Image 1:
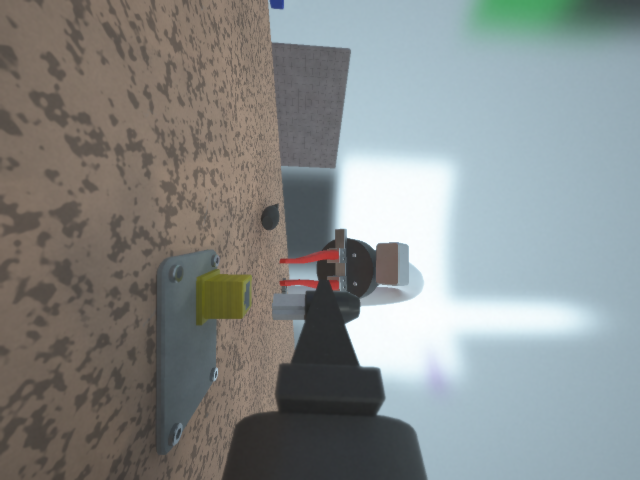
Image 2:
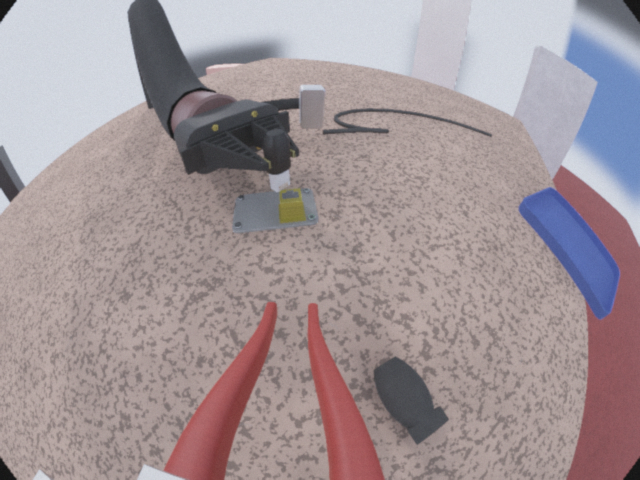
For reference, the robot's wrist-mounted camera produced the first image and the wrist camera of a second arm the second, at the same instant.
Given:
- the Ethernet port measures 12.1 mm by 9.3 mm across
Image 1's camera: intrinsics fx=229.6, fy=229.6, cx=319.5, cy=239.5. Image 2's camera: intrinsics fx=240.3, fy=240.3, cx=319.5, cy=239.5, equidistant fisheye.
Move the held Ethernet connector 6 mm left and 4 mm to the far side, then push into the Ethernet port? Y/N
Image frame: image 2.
No. That move goes the wrong way. Turn the held Ethernet connector 39 deg clockwise, as seen from its rear end. Shift the held Ethernet connector 6 mm right and 4 mm to the far side. Then push it straight in.

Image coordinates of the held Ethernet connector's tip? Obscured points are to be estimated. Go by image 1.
(273, 306)

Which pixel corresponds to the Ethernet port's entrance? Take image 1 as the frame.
(247, 295)

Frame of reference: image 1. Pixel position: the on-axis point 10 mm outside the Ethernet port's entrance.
(269, 295)

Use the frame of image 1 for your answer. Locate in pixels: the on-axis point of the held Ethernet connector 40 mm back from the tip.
(356, 307)

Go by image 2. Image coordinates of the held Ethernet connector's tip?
(280, 186)

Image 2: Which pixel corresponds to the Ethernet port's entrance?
(290, 195)

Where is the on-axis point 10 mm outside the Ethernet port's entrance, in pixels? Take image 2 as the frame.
(289, 184)

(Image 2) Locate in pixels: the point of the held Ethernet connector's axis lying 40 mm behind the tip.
(275, 133)

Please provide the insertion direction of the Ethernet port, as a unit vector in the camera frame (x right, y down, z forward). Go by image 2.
[-0.02, 0.64, 0.77]

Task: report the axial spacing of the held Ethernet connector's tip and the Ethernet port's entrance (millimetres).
11 mm

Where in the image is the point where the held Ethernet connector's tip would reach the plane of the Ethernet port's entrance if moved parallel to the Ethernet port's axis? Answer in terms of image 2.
(281, 199)

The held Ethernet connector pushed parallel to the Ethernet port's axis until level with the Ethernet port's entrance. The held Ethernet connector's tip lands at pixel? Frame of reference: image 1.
(249, 306)

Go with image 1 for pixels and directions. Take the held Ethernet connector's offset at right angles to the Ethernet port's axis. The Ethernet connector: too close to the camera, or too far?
Too far

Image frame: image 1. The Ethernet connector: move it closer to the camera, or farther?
Closer
